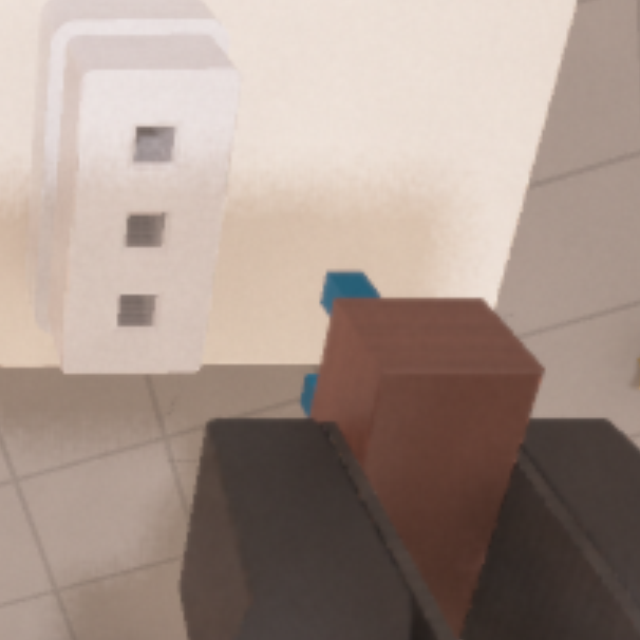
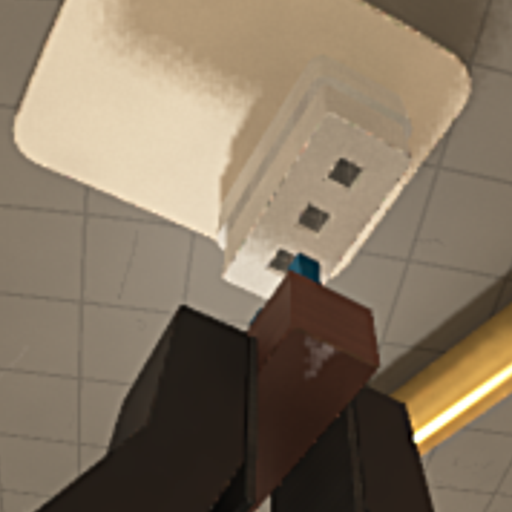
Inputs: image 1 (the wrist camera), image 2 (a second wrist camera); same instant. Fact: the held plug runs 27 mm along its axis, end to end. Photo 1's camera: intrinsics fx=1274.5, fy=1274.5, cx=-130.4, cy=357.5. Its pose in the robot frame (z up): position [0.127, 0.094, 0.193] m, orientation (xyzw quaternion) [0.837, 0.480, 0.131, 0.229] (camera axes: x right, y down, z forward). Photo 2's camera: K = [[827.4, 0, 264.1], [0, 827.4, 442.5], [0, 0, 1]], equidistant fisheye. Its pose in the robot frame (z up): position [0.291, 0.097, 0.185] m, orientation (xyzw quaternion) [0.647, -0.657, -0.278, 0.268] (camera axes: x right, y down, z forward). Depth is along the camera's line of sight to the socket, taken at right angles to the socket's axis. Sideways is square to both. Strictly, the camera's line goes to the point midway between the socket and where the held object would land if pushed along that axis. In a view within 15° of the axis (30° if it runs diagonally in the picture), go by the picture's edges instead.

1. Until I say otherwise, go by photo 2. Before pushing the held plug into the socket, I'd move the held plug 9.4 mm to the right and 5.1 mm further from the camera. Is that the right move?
Yes. It's already straight, so go ahead.
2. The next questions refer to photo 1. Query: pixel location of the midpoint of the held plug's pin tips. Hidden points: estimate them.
(319, 388)
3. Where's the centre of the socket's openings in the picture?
(146, 232)
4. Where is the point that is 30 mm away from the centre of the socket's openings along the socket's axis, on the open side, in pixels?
(196, 346)
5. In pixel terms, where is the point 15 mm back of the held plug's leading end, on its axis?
(367, 473)
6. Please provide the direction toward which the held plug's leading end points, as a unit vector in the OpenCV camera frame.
[0.00, -0.51, 0.86]
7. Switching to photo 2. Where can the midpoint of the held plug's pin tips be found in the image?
(264, 320)
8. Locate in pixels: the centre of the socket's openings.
(314, 220)
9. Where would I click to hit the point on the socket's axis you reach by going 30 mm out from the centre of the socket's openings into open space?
(321, 307)
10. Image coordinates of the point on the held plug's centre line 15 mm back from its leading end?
(263, 382)
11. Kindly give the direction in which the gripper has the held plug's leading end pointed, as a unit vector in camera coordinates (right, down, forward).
[0.01, -0.71, 0.70]
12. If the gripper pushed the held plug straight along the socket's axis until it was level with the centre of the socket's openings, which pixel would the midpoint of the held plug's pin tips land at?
(265, 199)
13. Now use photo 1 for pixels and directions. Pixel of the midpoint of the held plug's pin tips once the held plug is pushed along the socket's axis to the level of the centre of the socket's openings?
(227, 228)
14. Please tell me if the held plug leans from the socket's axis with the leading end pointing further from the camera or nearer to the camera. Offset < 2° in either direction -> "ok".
ok
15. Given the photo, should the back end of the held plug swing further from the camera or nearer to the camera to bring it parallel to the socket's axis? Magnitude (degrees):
0°
